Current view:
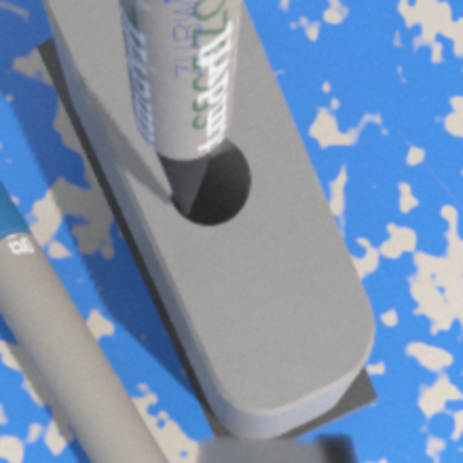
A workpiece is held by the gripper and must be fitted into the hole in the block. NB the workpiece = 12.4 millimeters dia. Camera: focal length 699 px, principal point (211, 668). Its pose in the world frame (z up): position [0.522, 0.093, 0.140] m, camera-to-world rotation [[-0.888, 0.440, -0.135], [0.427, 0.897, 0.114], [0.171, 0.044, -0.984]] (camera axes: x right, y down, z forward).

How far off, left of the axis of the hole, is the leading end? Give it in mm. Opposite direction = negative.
3.9
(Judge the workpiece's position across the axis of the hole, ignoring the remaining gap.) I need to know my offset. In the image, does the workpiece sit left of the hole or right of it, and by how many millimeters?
Left of it, 3.9 mm
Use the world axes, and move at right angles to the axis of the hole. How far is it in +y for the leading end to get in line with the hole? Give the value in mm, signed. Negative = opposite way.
-3.7
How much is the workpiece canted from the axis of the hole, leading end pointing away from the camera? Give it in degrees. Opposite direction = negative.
0
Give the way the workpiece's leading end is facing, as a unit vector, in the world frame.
[-0.17, -0.02, -0.99]
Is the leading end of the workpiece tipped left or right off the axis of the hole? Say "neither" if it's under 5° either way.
neither
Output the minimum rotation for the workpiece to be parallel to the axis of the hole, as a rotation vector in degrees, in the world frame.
[1, 1, 0]
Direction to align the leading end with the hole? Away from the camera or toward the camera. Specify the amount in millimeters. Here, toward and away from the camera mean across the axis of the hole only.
away, 5.7 mm
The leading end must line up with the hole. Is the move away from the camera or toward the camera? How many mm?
away, 5.7 mm
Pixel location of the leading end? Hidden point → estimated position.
(185, 211)
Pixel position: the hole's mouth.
(208, 180)
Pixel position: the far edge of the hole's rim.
(207, 134)
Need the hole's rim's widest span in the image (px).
92 px
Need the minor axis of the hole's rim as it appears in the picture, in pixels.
84 px
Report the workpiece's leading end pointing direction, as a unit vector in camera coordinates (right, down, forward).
[-0.02, -0.13, 0.99]
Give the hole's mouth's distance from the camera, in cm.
13.9 cm
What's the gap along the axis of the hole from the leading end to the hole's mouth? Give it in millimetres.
2.6 mm
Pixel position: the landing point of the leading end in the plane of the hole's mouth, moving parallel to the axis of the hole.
(186, 219)
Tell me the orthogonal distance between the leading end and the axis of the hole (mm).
6.9 mm
